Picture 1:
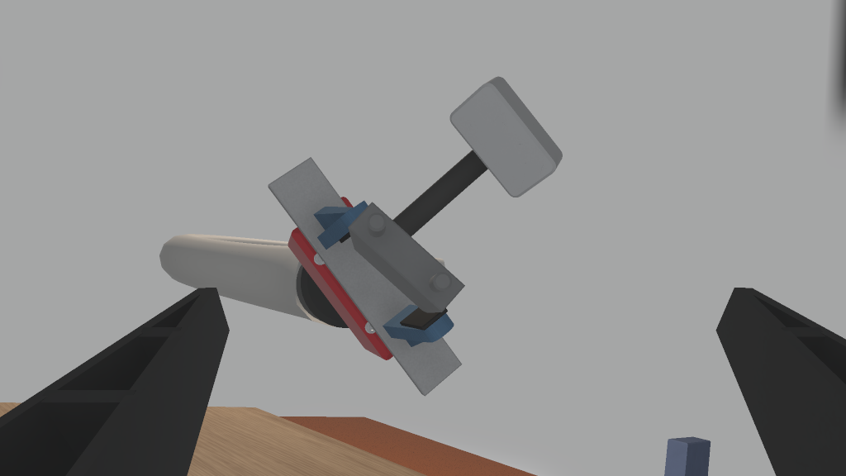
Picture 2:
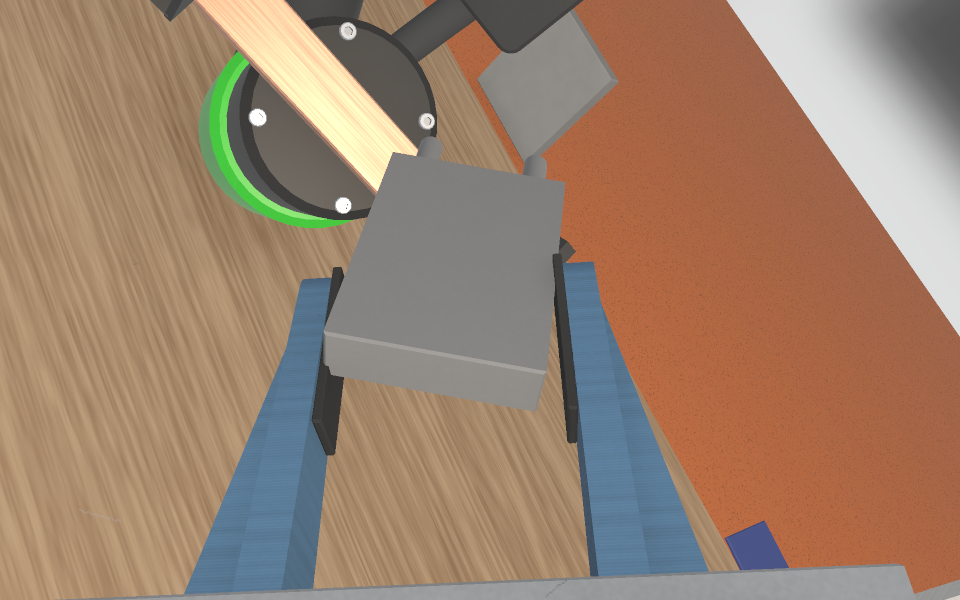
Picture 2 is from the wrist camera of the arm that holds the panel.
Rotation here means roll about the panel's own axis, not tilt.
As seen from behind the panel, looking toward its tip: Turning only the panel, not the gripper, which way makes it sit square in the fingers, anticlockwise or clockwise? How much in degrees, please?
Anticlockwise, 11 degrees
